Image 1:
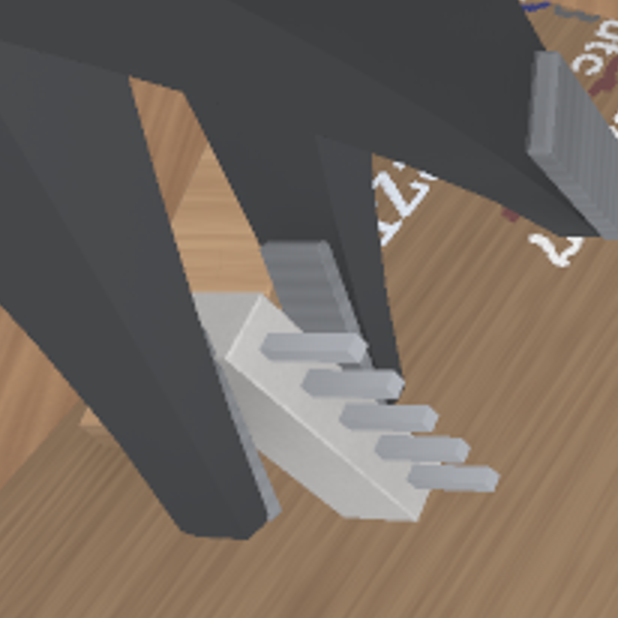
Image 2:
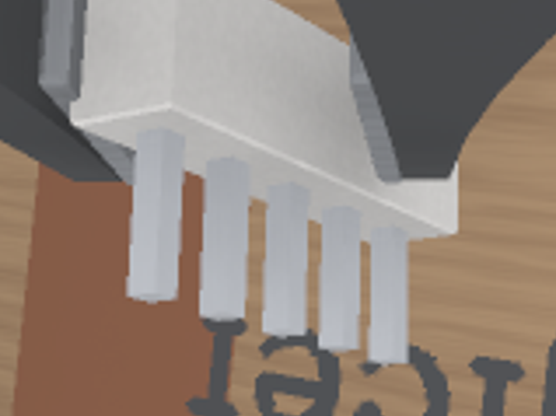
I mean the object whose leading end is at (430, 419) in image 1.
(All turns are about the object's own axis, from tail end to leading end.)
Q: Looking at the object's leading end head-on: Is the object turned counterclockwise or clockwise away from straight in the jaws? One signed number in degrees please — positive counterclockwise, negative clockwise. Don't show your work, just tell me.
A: 27
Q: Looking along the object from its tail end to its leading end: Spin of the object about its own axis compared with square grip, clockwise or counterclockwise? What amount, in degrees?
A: Clockwise, 27°
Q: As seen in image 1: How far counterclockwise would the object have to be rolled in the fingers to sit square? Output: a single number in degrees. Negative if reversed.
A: -27
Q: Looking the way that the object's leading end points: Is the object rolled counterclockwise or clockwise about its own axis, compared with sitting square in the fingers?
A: Clockwise
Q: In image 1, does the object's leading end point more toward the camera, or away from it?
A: Toward
